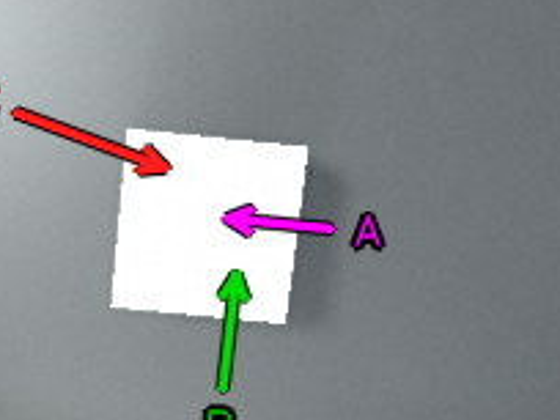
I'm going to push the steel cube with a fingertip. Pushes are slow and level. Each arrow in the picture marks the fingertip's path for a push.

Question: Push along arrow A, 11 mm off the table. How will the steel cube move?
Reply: It slides along with almost no turn.

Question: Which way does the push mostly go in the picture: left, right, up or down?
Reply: left

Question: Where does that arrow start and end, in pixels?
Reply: From [330, 228] to [228, 218]
